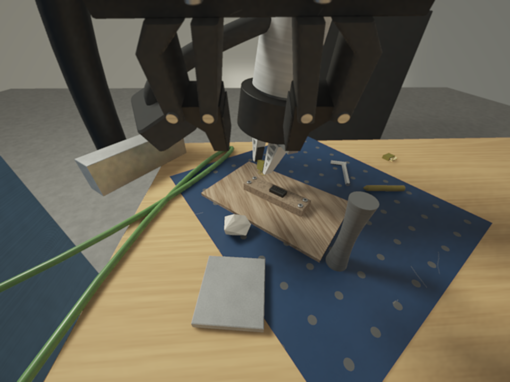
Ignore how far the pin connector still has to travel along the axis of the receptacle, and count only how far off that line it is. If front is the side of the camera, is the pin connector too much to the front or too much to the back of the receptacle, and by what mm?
Too much to the back, 13.8 mm.
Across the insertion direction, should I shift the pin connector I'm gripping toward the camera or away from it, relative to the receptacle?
I should shift it toward the camera.
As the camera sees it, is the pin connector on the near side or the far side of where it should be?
the far side
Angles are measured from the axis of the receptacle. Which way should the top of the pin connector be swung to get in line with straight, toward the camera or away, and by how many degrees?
Toward the camera, 21°
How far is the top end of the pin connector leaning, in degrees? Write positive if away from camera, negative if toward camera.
+21°
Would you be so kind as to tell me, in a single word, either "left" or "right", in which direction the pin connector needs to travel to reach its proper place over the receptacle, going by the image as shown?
right
